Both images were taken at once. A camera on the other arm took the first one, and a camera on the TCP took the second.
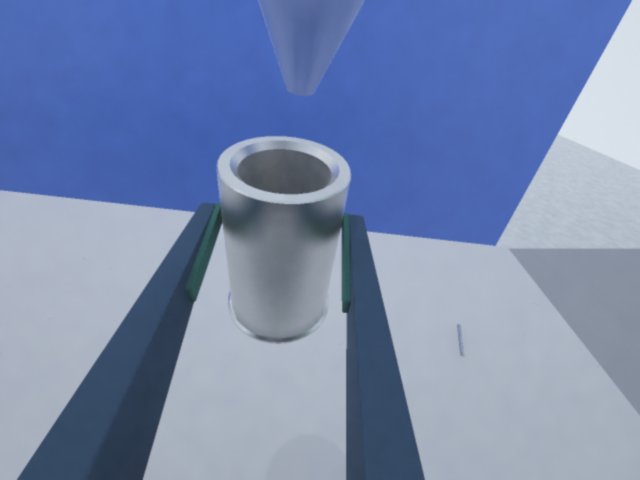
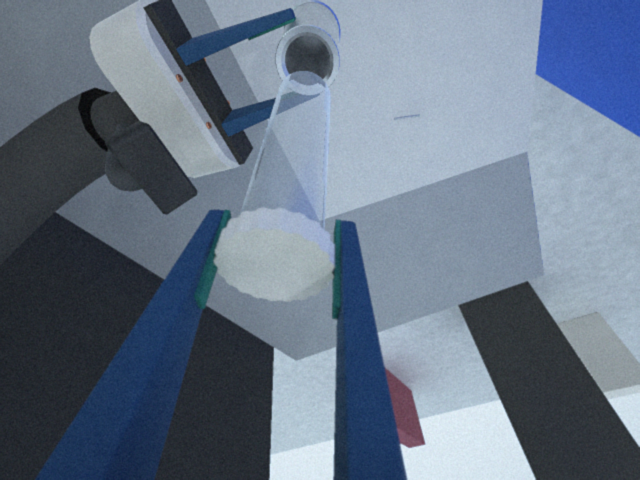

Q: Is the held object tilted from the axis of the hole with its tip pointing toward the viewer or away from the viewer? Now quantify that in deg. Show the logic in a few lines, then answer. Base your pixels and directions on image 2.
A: If it were straight, the held object would be seen about 20° from end-on
It's seen about 22° from end-on
Its rear end leans 22 - 20 = 2° away from the viewer, so its tip points toward the viewer
Answer: Toward, 2 degrees

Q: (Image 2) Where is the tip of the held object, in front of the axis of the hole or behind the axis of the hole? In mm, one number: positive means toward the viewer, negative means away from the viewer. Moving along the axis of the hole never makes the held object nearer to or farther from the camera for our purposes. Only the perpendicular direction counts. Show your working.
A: Image 2: tip at [307, 79], hole at [307, 62]
Image 1: tip at [300, 90], hole at [285, 164]
Let g be the gap along the axis, d the offset away from image 2's camera, and s the offset to the right in image 2
s ≈ 1.7 mm
In image 2 it looks 8.2 mm out along the axis: 0.3 g + 0.95 d - 0.01 s = 8.2
In image 1 it looks 18.1 mm out along the axis: 0.88 g - 0.28 d + 0.38 s = 18.1
Solving: g = 20.5 mm, d = 2.2 mm
Answer: -2.2

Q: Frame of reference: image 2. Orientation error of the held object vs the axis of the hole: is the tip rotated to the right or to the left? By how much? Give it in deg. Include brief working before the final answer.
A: Tip at [307, 79]
50 mm back along its center line: [300, 123]
If it were straight, that would be at [301, 120]
The difference has a component of 1.0 px to the left
At about 2.22 px/mm, that's 1.0 / 2.22 = 0.5 mm
Its rear end leans asin(0.5 / 50) = 1° that way, so its tip points to the right
Answer: Right, 1 degree
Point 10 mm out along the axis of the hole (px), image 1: [287, 130]
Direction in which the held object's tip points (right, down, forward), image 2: [0.04, -0.74, 0.67]
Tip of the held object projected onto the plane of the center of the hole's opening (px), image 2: [309, 67]
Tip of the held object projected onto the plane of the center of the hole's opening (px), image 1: [295, 164]
